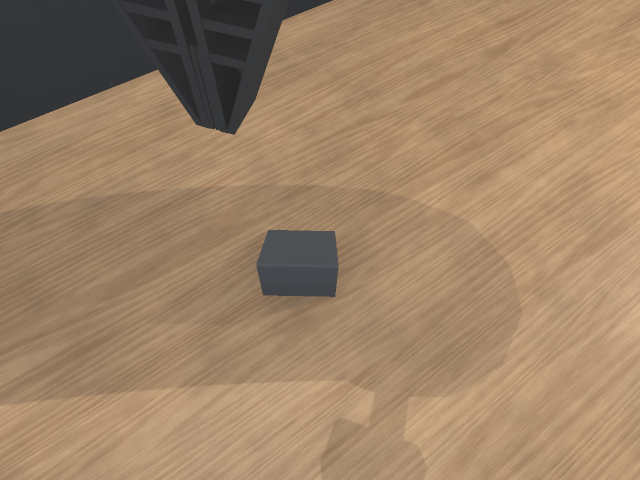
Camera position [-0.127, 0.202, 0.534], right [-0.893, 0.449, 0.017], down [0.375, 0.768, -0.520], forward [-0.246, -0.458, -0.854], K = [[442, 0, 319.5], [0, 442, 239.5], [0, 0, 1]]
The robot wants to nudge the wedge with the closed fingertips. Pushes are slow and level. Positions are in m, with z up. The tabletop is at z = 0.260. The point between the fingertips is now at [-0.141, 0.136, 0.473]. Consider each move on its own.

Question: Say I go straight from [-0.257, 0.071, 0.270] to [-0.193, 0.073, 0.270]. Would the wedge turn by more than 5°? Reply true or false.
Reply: false

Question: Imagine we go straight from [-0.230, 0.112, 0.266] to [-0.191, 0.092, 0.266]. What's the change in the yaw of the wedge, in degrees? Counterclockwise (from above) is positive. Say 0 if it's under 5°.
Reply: -26

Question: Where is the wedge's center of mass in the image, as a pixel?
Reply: [299, 262]
